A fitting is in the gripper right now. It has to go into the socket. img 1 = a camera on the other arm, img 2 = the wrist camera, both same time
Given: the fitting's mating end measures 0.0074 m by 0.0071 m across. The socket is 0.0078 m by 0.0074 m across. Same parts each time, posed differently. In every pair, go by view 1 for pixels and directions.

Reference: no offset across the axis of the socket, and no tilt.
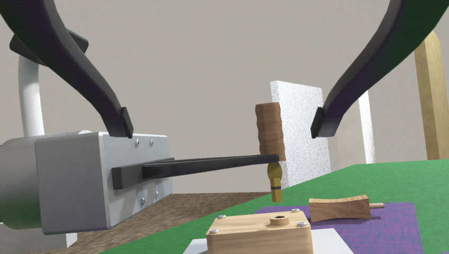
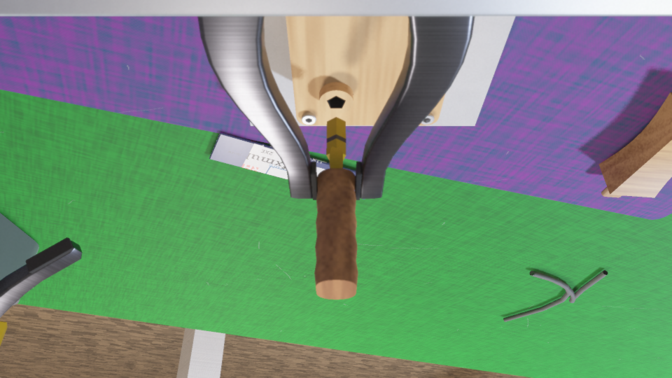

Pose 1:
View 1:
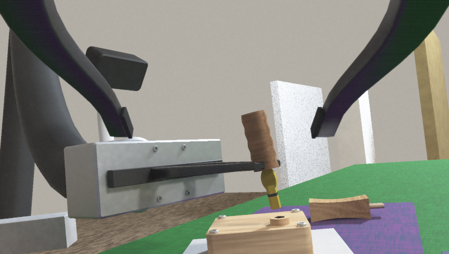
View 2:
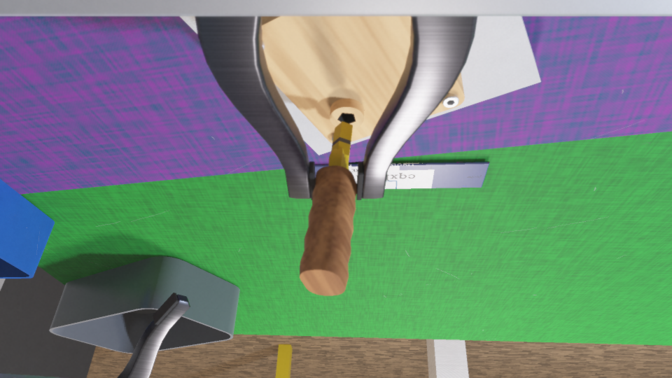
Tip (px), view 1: (276, 208)
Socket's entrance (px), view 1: (279, 217)

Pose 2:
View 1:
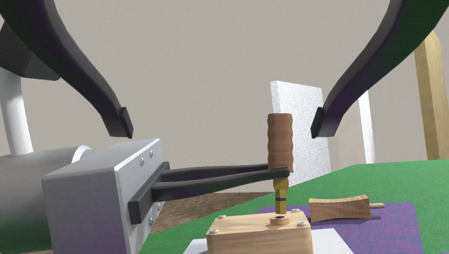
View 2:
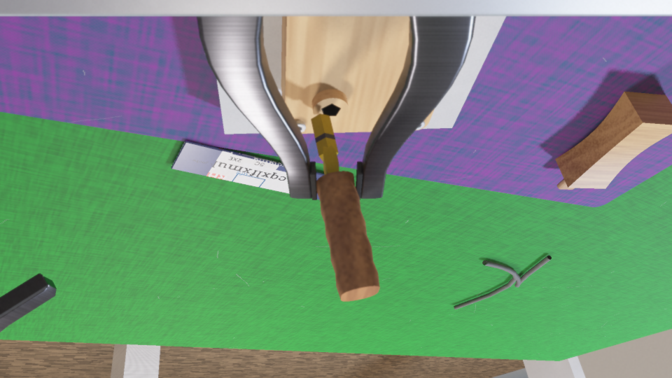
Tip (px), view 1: (281, 213)
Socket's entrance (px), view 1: (279, 217)

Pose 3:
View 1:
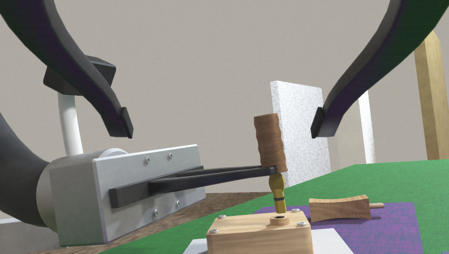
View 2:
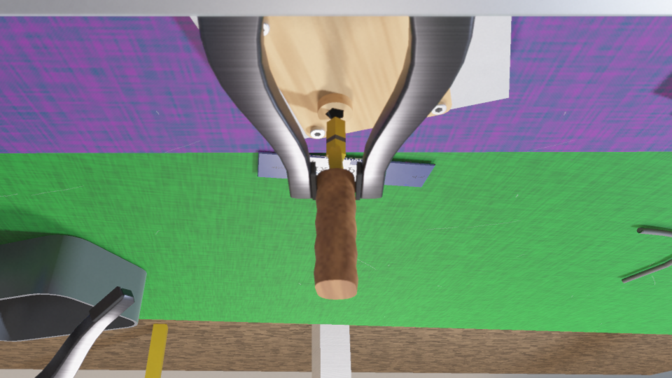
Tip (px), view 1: (281, 212)
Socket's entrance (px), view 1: (279, 217)

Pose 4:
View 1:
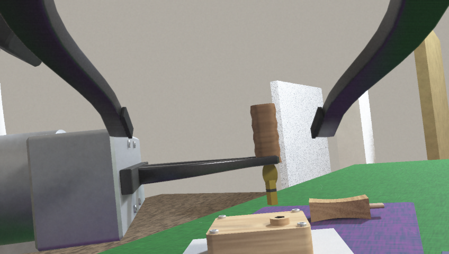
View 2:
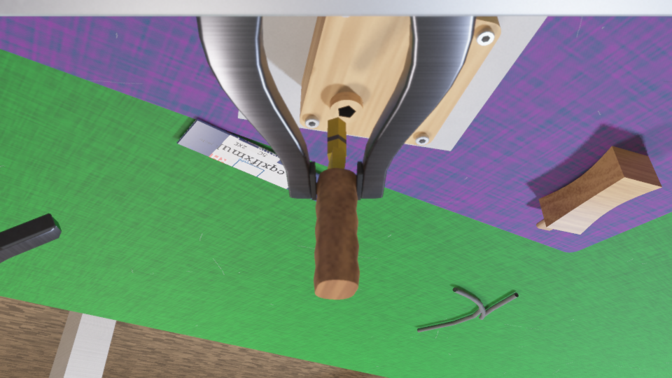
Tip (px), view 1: (273, 204)
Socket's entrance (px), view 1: (279, 217)
